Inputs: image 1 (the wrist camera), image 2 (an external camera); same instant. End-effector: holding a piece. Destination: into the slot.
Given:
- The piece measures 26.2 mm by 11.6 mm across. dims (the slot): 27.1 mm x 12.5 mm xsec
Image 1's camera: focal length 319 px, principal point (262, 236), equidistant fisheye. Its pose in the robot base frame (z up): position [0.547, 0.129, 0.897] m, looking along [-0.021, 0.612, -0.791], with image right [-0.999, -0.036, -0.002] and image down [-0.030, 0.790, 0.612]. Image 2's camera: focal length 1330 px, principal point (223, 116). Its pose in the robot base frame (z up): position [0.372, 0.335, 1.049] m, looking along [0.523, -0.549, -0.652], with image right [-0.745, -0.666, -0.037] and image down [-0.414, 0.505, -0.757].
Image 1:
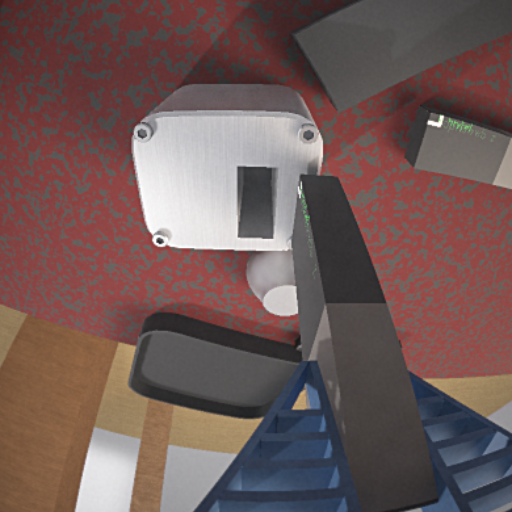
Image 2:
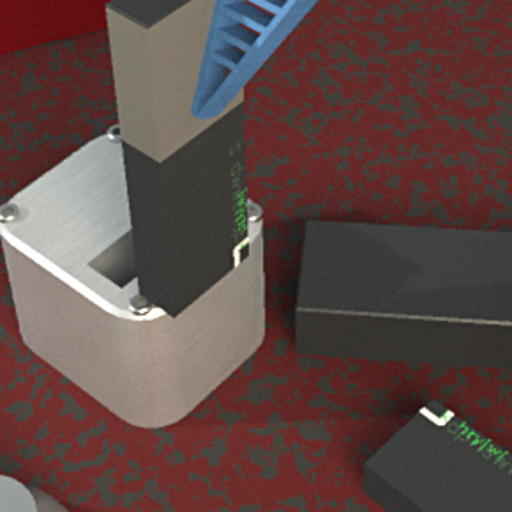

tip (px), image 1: (313, 211)
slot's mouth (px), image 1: (256, 205)
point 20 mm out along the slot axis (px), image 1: (255, 244)
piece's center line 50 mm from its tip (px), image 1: (341, 347)
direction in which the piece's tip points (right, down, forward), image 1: [0.00, -0.61, 0.79]
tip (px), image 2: (194, 275)
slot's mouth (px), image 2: (142, 245)
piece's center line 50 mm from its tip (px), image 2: (183, 116)
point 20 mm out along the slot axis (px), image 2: (136, 186)
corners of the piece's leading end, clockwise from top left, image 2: (139, 294), (214, 233), (249, 256), (174, 319)
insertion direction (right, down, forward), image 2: [0.04, 0.76, 0.65]
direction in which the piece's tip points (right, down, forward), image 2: [0.04, 0.76, 0.65]
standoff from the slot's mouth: 2.1 mm
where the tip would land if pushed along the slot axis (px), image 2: (195, 281)
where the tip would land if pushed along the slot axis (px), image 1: (312, 208)
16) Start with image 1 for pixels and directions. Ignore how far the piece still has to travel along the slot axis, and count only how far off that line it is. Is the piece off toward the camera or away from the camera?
away from the camera
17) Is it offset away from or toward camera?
Away
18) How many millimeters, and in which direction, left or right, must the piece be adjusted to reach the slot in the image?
17.8 mm, left
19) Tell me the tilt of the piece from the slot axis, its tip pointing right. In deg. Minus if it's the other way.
0.0
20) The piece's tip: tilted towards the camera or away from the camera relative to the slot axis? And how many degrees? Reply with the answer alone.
0.0°
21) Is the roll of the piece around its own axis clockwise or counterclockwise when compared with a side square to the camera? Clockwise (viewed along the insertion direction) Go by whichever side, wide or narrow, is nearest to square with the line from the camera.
clockwise
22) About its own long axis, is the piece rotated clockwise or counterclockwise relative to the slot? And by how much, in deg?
clockwise, 0.6°
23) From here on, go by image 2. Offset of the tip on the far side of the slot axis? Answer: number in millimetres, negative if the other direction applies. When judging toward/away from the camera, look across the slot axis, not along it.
-13.6
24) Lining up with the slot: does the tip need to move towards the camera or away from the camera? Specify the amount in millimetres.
away, 13.6 mm
